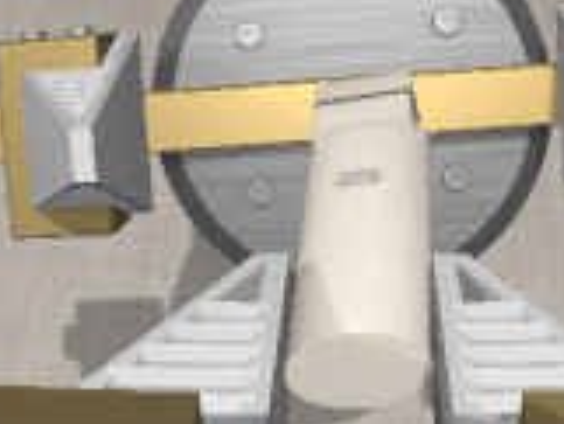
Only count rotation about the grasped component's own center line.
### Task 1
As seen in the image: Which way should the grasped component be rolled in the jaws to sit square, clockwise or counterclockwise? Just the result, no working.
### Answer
clockwise

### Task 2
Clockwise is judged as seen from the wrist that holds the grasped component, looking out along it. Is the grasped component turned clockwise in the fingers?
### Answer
no
